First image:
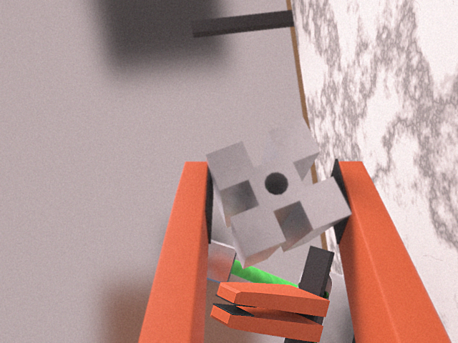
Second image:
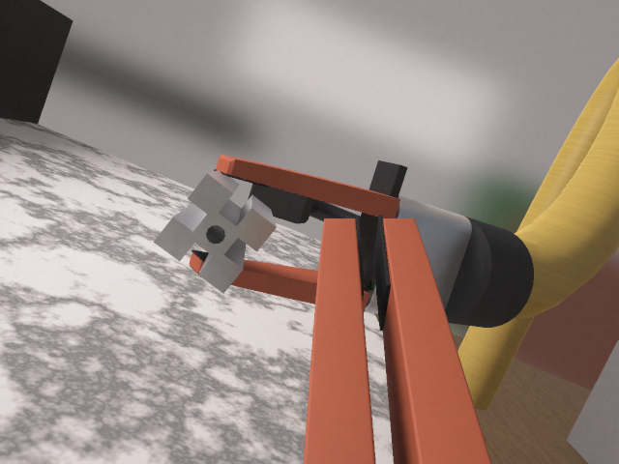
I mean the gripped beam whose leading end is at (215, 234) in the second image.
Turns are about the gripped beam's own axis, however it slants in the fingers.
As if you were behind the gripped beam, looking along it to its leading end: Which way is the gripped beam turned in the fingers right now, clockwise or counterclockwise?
counterclockwise

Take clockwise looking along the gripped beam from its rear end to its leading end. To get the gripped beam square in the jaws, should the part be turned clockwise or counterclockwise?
clockwise

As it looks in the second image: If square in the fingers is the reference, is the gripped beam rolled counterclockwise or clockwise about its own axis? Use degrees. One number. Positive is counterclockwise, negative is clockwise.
-22

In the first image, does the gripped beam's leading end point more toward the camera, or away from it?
away
